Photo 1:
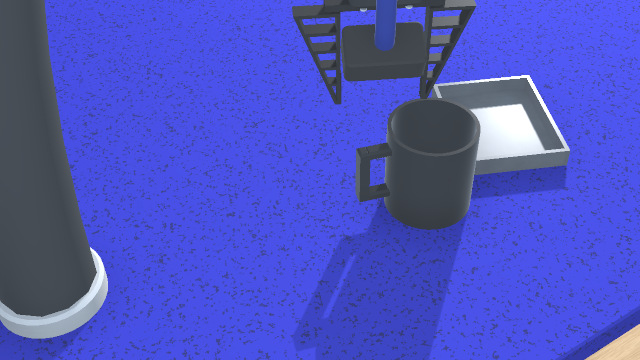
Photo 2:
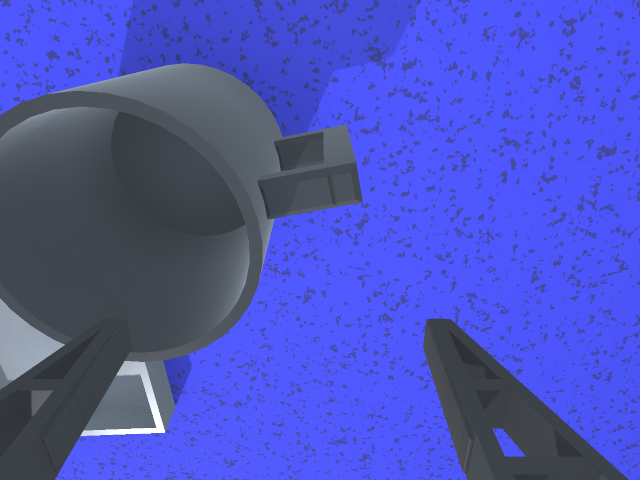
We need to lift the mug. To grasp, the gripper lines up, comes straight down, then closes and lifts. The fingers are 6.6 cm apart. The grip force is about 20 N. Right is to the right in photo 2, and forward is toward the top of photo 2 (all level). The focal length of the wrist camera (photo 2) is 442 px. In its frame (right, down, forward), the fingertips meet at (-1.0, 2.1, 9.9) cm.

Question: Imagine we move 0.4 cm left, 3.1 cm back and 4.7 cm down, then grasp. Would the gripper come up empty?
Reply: Yes.

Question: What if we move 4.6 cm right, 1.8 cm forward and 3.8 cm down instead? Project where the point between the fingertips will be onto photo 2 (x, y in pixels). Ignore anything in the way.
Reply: (448, 198)

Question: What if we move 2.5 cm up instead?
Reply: (263, 422)

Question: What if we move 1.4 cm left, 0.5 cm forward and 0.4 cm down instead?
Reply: (214, 305)

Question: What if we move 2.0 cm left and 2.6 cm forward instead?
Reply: (168, 226)

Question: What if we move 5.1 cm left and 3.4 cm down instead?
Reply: (114, 260)

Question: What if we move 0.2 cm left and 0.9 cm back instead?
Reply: (268, 365)

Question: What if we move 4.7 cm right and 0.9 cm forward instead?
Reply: (495, 298)
